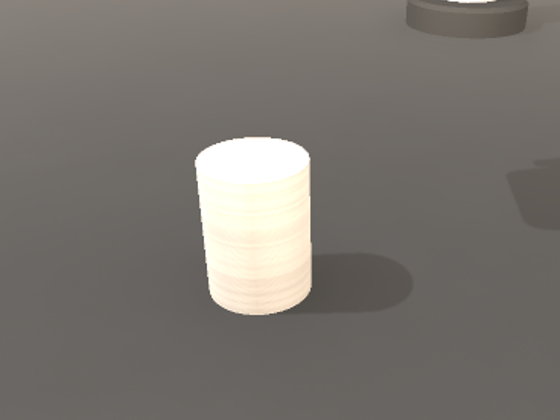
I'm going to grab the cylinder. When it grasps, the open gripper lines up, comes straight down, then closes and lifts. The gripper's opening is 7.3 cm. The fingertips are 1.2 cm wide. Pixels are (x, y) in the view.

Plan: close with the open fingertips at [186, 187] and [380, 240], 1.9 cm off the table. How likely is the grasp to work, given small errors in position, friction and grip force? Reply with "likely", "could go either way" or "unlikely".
could go either way
